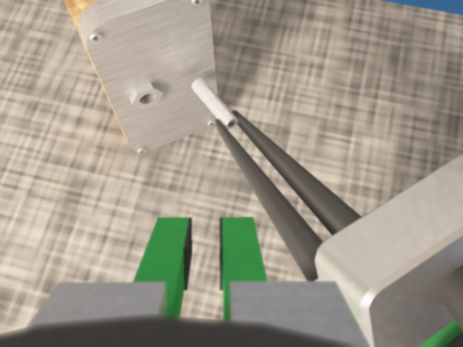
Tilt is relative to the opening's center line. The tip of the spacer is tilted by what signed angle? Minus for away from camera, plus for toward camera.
-7°
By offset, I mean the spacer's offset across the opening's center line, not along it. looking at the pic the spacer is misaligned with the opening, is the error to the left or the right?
to the right
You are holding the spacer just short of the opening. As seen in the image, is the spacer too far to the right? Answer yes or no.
Yes
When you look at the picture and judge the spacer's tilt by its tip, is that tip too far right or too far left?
The tip is too far left.
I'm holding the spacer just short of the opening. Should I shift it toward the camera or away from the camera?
I should shift it toward the camera.
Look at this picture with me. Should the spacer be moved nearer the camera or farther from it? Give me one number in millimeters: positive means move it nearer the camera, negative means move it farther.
+5.6 mm
